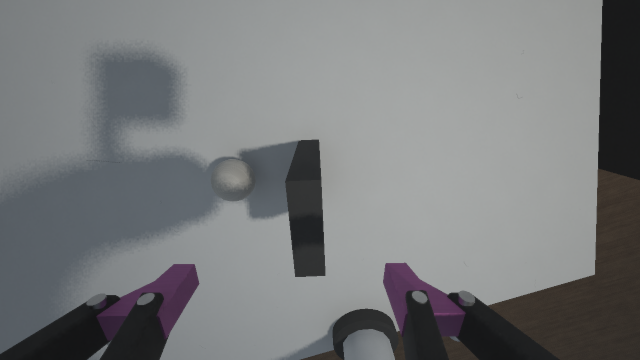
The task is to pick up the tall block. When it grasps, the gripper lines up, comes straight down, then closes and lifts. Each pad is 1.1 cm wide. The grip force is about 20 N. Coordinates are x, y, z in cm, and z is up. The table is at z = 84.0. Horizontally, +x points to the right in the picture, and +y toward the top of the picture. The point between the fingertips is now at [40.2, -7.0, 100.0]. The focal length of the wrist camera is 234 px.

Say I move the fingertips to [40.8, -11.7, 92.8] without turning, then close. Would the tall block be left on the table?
No

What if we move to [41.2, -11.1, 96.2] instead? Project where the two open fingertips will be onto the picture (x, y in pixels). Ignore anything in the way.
[256, 281] and [377, 280]

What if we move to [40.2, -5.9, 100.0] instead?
[191, 251] and [386, 250]

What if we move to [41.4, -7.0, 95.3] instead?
[256, 215] and [383, 215]

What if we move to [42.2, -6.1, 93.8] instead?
[272, 191] and [390, 191]
